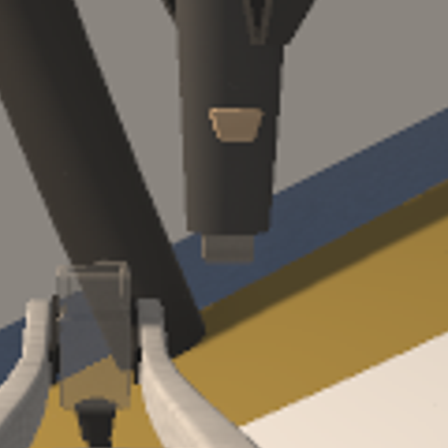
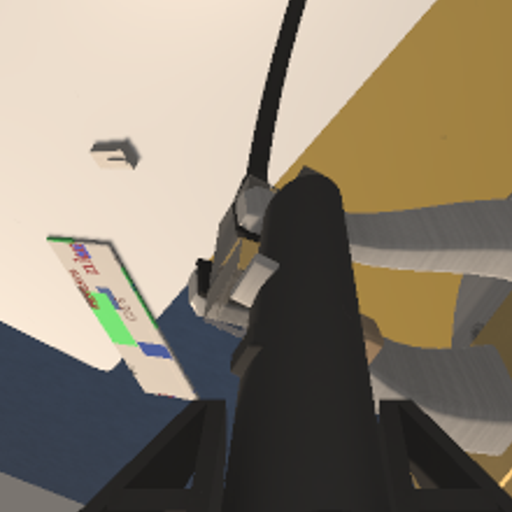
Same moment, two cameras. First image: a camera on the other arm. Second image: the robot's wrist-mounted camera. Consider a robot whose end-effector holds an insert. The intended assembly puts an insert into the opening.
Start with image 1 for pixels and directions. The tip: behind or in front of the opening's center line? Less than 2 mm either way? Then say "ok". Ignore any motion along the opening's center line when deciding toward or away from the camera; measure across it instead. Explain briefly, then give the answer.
Image 1: tip at [227, 259], opening at [93, 269]
Image 2: tip at [302, 191], opening at [242, 305]
Let g be the gap along the axis, d the offset away from image 1's camera, and s the offset to the right in image 1
s ≈ 21.7 mm
In image 1 it looks 1.3 mm out along the axis: 0.97 g + 0.25 d - 0.02 s = 1.3
In image 2 it looks 6.8 mm across the axis (right is positive): -0.88 d + 0.47 s = 6.8
Solving: g = 0.8 mm, d = 3.9 mm
=> behind
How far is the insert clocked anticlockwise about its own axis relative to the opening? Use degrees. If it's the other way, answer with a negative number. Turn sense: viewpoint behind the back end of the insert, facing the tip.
-1
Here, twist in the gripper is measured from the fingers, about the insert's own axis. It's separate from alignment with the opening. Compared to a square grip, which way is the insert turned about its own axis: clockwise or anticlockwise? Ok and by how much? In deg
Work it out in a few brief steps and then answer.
Across its tip, its midline runs from [203, 260] to [250, 259]
Square in the fingers, that would run from [208, 263] to [245, 256]
So it's rolled about 30° clockwise
=> clockwise, 30°
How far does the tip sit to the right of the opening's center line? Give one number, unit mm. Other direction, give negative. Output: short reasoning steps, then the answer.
Tip at [227, 259], opening at [93, 269]
Gap along the axis ≈ 0.8 mm
Pushed straight in, it lands at [227, 264]
Its miss has a component of 133.4 px to the right
Scale that way ≈ 6.14 px/mm
Offset = 133.4 / 6.14 = 21.7 mm
=> 21.7
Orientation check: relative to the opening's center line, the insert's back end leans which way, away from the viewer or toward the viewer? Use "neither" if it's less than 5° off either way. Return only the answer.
neither
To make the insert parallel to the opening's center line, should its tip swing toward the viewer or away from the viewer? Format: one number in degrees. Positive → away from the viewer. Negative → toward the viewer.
0
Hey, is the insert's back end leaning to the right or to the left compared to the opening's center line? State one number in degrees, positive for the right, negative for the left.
0
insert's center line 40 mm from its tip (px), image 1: [231, 14]
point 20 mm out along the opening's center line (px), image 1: [92, 145]
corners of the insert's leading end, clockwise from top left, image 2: [304, 164], [327, 177], [300, 218], [276, 206]
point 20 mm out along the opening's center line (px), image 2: [229, 431]
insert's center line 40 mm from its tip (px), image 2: [301, 475]
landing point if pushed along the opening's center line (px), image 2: [302, 188]
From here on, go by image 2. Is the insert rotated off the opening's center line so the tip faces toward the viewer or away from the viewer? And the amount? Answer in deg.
0°
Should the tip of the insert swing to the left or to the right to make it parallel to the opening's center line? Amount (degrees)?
0°
